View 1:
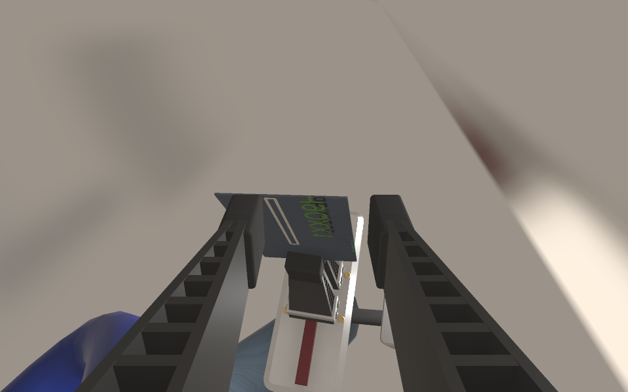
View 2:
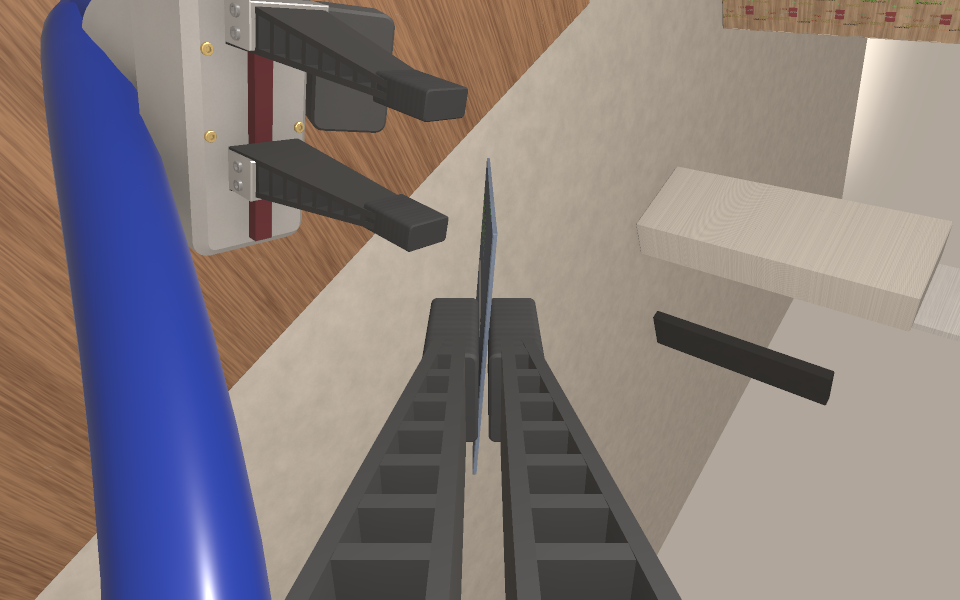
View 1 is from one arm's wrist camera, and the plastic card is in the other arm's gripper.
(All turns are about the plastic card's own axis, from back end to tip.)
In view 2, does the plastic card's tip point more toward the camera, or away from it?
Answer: Away
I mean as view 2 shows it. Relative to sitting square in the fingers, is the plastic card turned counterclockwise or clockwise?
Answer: Clockwise
